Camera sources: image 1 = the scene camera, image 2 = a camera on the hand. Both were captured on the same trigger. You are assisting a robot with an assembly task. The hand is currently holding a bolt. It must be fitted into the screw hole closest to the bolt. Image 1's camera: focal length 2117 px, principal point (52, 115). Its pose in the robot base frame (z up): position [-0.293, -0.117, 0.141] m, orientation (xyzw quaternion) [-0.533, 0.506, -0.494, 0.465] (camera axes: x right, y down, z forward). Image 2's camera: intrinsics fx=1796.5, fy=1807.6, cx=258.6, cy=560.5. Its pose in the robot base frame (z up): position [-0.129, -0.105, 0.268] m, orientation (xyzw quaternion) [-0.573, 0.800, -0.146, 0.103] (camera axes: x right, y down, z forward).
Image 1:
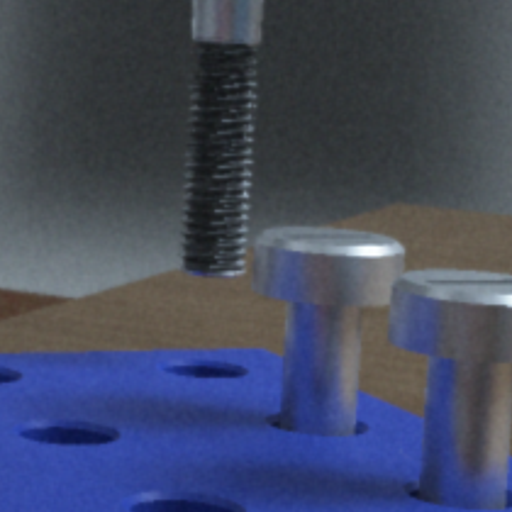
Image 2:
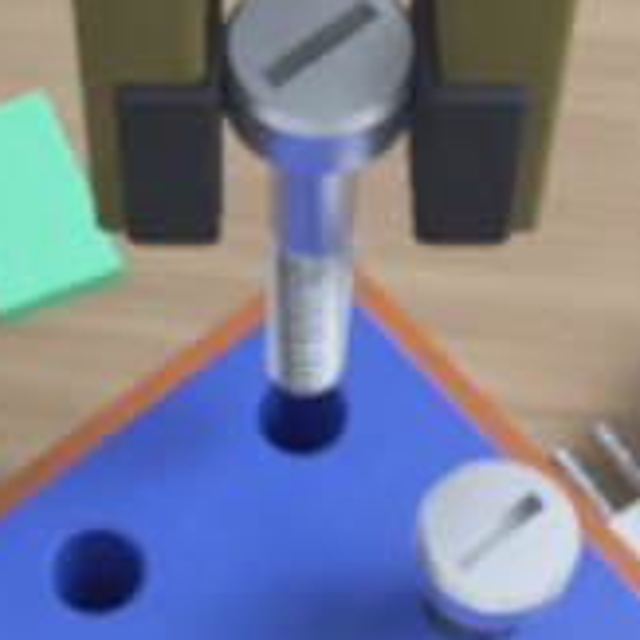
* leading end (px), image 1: (211, 272)
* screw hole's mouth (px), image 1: (202, 368)
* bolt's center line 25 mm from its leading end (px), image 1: (225, 54)
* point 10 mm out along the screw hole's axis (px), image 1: (207, 282)
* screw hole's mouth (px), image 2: (299, 412)
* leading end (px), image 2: (304, 360)
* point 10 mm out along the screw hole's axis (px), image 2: (302, 370)
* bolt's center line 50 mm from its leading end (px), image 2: (320, 51)
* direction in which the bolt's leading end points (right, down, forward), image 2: [0.00, 0.36, 0.93]
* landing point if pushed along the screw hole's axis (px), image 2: (301, 408)
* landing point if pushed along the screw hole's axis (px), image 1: (205, 368)
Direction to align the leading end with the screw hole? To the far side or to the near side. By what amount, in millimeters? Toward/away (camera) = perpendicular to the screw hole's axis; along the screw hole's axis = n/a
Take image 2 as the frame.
near side, 0.5 mm
